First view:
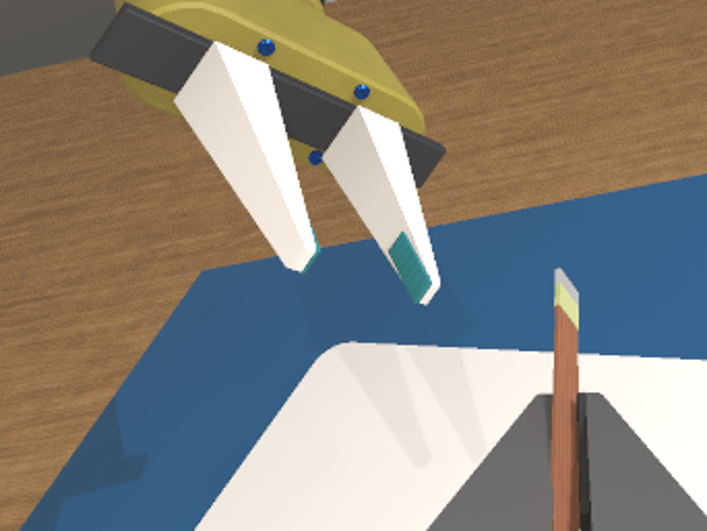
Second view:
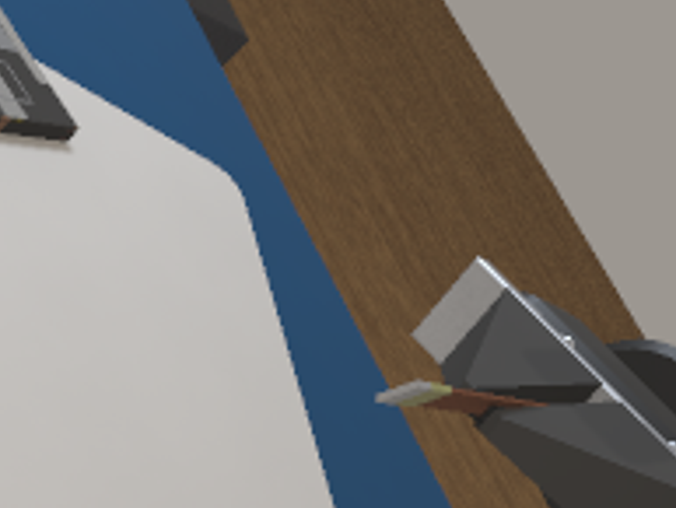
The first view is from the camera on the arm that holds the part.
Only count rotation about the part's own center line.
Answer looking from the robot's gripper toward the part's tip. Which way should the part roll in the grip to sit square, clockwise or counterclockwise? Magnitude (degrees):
clockwise, 30.3 degrees
